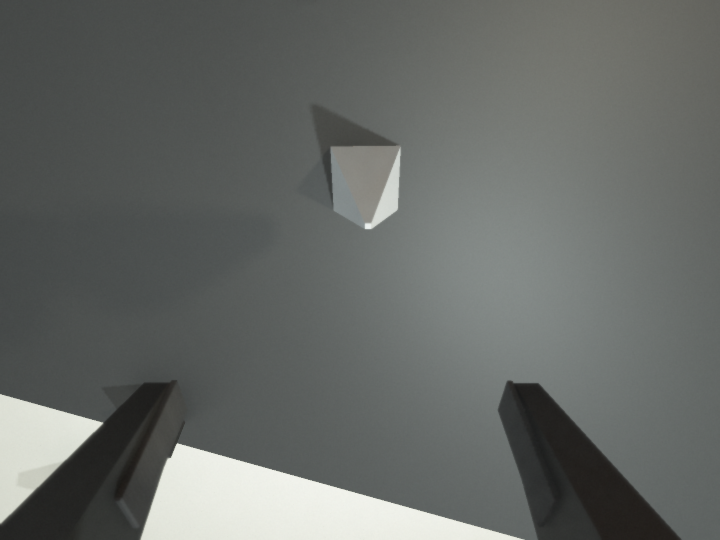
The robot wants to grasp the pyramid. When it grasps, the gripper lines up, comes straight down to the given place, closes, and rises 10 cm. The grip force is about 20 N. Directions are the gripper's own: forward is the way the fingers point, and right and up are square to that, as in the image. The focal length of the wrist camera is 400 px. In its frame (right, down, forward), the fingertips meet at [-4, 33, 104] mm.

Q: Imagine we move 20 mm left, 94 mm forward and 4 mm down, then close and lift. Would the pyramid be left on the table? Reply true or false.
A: true

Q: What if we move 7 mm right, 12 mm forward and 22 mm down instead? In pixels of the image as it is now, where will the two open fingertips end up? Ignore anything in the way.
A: [235, 410] and [497, 411]

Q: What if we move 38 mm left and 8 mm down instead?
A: [49, 414] and [357, 414]

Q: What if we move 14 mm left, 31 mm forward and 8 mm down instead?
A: [179, 333] and [426, 334]

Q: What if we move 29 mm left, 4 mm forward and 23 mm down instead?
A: [106, 434] and [384, 434]

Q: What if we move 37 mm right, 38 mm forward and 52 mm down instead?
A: [335, 403] and [536, 403]

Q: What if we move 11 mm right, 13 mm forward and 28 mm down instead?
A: [252, 418] and [506, 418]
